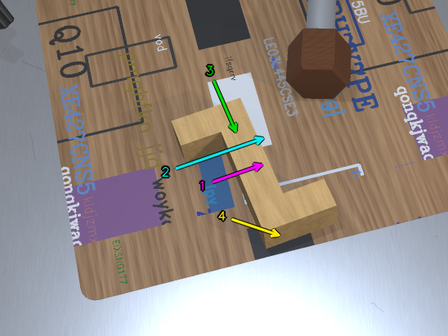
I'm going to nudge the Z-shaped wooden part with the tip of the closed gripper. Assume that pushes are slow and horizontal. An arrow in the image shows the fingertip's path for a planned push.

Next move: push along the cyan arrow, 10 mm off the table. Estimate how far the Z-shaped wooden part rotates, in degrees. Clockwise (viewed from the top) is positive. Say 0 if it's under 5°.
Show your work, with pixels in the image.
The push goes from [176, 168] to [262, 138].
In the image, it goes mostly right.
The center of mass is at [252, 171].
The push's line passes above the center of mass.
Pushing right, above the center of mass, turns it clockwise.
Answer: 34
